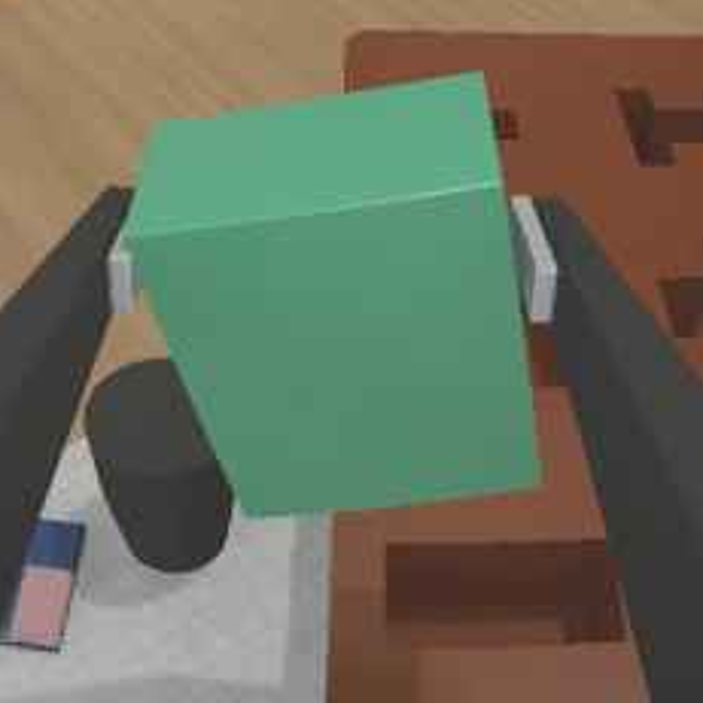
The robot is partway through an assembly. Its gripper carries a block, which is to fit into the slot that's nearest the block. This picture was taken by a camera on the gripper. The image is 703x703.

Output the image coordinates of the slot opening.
[503, 593]

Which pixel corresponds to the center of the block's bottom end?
[391, 447]

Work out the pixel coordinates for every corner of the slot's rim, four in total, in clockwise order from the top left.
[384, 542], [610, 537], [627, 640], [384, 648]

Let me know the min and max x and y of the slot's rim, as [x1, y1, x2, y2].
[384, 537, 627, 648]

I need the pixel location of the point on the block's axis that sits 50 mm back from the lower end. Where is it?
[315, 169]

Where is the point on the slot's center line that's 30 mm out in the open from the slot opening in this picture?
[532, 495]

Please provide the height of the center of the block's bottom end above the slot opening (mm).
44 mm

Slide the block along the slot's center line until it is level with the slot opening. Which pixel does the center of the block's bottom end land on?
[373, 602]

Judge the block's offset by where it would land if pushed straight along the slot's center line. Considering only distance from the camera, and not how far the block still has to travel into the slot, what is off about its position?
It is too close to the camera

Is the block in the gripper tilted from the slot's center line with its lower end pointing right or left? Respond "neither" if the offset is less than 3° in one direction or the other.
Right
